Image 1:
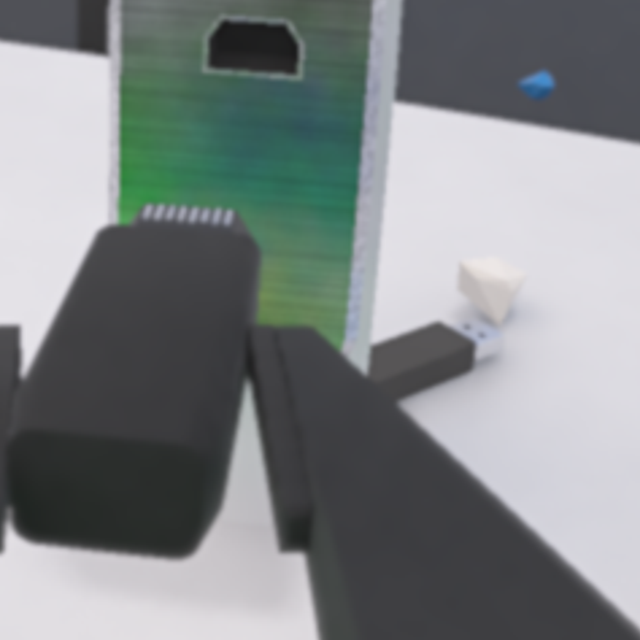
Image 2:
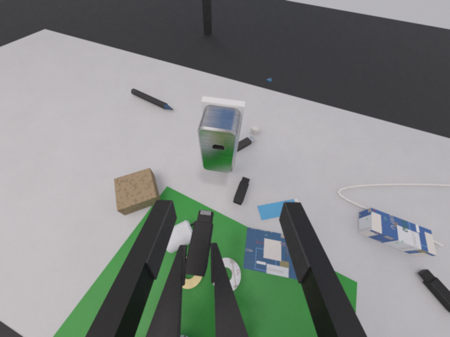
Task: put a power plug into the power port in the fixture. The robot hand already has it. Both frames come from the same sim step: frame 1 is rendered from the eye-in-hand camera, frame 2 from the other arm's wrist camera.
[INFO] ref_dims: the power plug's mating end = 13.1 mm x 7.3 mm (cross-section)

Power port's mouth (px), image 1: [253, 46]
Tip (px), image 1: [189, 240]
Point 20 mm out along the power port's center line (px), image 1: [238, 88]
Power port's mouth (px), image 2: [218, 147]
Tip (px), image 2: [206, 211]
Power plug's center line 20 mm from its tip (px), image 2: [202, 235]
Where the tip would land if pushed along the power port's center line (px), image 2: [219, 146]
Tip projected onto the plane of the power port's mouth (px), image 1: [263, 37]

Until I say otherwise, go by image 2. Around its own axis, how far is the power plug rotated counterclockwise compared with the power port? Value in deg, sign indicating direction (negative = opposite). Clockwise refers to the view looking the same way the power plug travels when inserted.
0

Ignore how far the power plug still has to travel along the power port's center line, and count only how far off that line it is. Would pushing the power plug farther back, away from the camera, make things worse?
No

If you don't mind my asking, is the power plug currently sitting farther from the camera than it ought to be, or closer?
closer

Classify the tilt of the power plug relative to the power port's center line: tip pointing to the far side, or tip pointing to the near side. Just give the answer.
Far side

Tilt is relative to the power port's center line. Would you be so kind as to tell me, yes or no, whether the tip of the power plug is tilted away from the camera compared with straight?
Yes

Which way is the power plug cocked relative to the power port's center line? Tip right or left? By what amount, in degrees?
1 degree left

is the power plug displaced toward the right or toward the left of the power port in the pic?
toward the right

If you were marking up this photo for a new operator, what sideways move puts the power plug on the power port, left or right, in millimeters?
Left, 1.2 mm

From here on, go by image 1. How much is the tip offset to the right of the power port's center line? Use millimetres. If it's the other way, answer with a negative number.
0.9

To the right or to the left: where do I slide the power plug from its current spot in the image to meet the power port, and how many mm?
To the left, 0.9 mm
